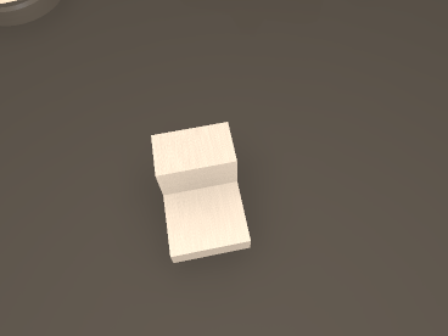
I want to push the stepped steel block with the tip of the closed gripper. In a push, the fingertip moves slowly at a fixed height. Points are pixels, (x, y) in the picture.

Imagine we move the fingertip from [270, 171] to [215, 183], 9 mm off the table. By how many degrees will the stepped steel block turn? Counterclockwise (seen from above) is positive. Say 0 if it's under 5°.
0
